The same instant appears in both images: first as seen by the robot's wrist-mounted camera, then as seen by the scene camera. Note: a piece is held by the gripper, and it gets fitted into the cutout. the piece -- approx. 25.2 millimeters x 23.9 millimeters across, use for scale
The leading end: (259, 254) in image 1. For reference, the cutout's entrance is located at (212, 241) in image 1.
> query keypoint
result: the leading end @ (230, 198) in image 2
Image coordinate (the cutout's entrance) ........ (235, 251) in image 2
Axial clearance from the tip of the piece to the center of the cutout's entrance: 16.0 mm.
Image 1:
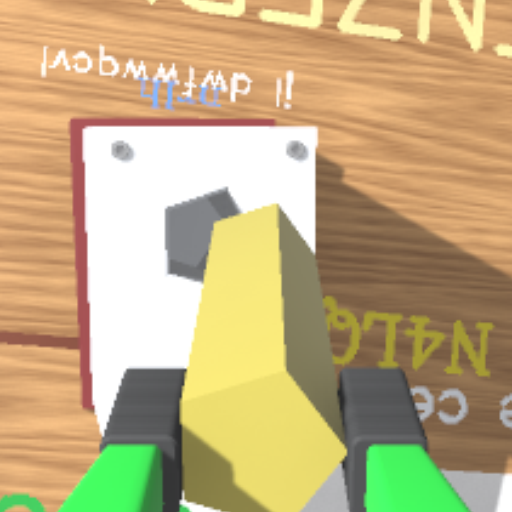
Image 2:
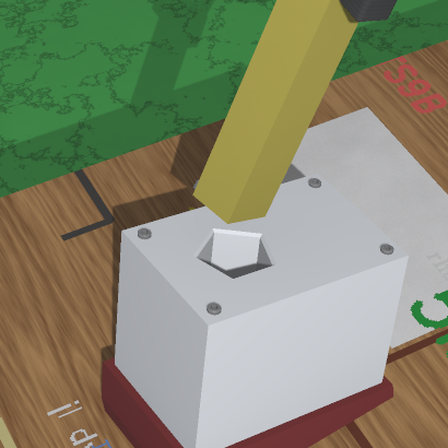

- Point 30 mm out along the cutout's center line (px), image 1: (233, 253)
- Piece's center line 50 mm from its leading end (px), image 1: (258, 318)
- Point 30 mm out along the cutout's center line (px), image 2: (244, 179)
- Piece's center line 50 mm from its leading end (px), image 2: (281, 84)
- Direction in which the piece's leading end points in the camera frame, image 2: [-0.41, 0.68, 0.60]
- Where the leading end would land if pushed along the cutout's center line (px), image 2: (225, 236)
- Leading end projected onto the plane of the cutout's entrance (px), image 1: (246, 248)
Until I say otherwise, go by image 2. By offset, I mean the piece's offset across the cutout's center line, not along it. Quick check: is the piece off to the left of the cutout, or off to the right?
It's off to the left.
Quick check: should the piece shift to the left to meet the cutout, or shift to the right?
It should shift to the right.
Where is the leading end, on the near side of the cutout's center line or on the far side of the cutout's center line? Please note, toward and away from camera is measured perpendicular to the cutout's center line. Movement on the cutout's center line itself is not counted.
Far side
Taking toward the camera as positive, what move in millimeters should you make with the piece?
8.1 mm
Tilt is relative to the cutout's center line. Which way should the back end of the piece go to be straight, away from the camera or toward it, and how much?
Away from the camera, 4 degrees.
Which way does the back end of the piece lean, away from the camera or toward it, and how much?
Toward the camera, 4 degrees.
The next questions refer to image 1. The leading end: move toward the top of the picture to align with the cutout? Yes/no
Yes
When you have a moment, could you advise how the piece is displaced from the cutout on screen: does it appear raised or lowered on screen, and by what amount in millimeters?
Lowered, 1.7 mm
